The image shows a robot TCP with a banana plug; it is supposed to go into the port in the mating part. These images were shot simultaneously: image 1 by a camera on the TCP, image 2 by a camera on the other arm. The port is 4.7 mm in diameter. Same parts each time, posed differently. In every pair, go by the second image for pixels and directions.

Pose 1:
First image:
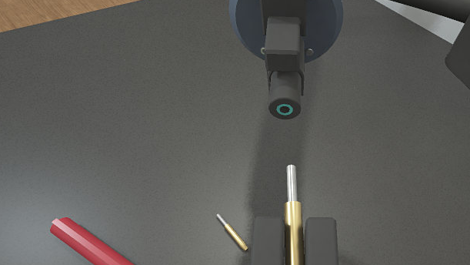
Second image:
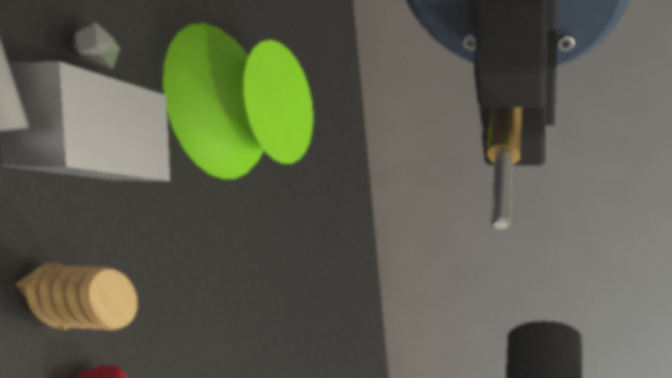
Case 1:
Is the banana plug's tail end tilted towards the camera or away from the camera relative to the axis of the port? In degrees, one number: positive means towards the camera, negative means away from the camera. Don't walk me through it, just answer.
3

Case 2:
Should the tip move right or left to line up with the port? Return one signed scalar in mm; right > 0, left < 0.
9.8

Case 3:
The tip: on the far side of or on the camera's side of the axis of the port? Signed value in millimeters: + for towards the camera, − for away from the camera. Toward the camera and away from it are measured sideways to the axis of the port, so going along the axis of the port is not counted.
2.9

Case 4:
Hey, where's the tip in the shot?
[500, 225]

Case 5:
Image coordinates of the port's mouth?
[544, 336]

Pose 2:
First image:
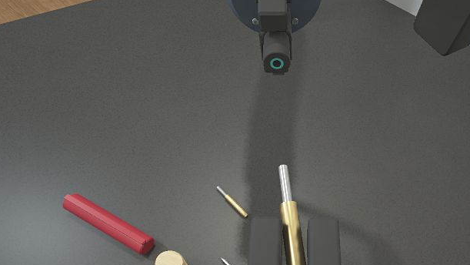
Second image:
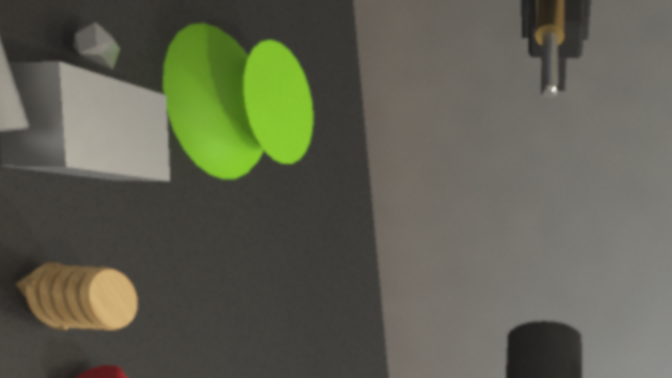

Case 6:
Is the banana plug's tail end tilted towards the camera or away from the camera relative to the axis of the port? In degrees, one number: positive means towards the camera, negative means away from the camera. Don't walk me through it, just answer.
6

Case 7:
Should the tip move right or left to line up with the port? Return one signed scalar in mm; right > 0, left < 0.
0.0

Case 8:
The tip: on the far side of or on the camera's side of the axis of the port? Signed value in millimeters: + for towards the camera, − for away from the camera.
1.8

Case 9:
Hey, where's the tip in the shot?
[548, 93]

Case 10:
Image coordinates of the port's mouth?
[544, 336]

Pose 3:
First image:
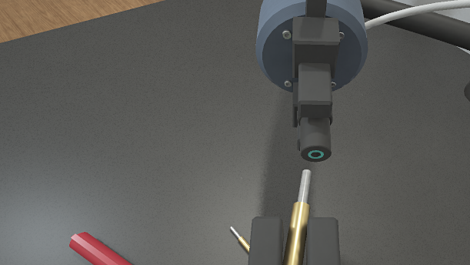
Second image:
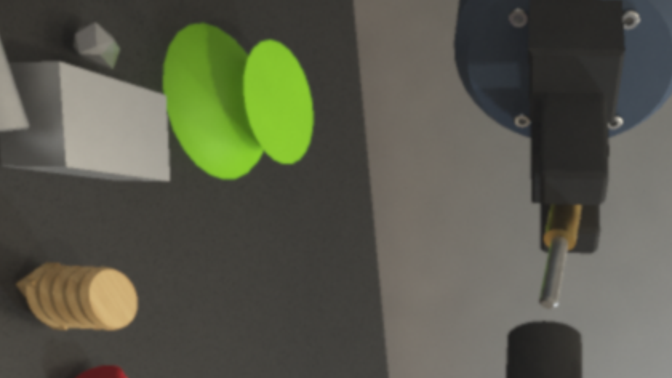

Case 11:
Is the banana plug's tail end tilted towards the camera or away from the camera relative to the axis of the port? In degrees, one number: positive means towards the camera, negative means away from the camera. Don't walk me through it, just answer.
-8

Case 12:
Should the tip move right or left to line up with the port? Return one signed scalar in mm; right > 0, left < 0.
-0.5

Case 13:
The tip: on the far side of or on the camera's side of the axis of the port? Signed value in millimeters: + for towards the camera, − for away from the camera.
-4.1

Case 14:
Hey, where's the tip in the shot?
[547, 304]

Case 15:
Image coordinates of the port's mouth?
[544, 336]

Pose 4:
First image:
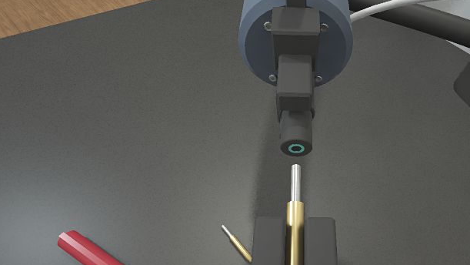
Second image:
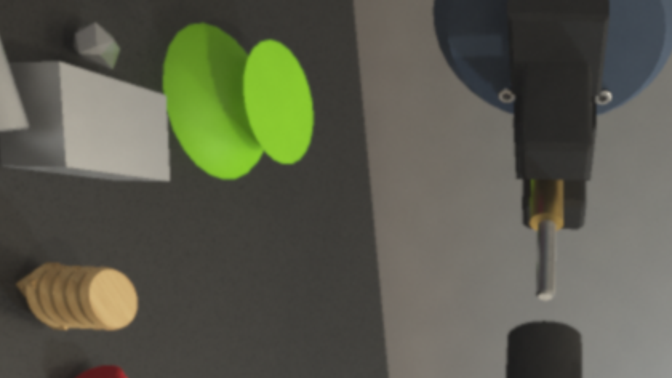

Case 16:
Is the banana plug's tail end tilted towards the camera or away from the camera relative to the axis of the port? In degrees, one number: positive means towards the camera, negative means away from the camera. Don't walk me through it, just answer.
0

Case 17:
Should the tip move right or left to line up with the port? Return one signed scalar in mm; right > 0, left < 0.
0.0

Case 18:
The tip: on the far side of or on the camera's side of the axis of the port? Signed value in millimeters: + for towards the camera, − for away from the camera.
0.0

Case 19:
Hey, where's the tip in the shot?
[545, 296]

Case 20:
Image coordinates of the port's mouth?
[544, 336]

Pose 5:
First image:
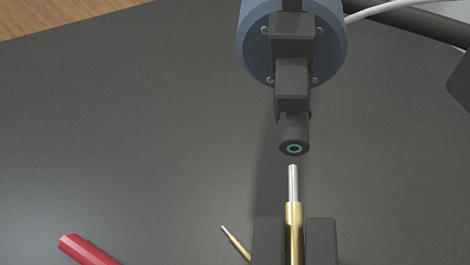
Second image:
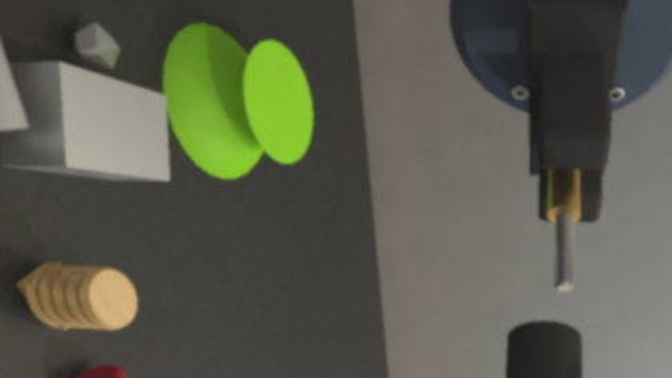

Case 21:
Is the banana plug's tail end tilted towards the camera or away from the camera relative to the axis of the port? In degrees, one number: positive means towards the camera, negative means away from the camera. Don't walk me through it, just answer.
1

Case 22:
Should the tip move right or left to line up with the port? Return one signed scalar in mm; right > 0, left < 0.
-3.8

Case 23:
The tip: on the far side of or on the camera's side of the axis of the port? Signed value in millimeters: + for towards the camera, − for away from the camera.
-0.8

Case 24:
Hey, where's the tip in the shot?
[564, 288]

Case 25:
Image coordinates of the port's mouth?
[544, 336]
